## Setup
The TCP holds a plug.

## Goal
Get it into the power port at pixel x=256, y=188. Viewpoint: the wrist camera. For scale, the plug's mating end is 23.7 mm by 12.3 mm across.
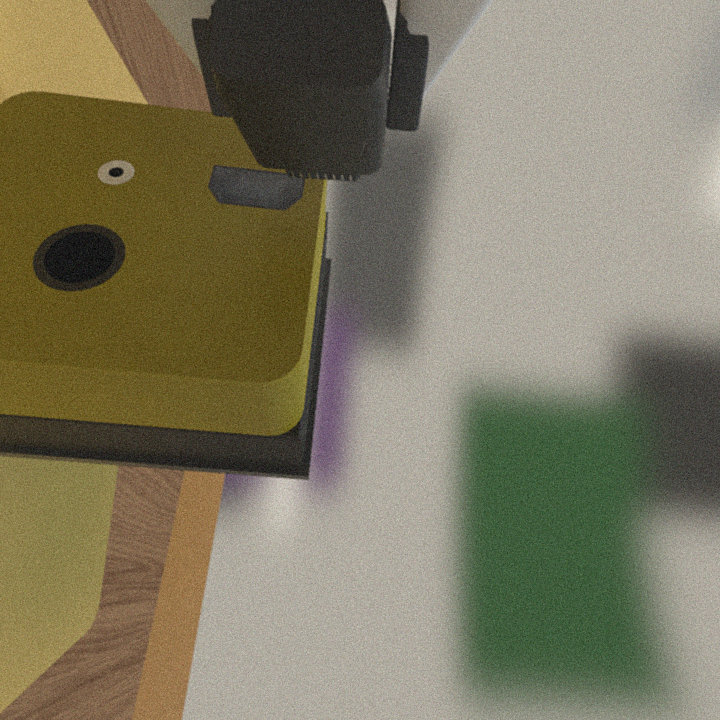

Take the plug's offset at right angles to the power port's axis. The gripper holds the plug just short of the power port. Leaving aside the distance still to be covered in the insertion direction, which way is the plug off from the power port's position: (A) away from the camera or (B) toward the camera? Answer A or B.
B

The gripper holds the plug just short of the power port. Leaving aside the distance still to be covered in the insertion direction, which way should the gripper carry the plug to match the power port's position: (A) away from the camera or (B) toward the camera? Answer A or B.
A

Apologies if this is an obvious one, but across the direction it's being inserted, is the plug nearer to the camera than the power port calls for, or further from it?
nearer

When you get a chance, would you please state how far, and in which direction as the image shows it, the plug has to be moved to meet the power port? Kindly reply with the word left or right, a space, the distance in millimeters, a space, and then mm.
left 18.1 mm

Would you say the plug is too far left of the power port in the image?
No

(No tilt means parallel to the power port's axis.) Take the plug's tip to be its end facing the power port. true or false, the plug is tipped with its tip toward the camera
false

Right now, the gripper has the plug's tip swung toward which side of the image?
Right

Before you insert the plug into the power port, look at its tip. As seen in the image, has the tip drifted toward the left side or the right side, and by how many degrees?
The right side, 9 degrees

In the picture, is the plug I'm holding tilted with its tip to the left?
No
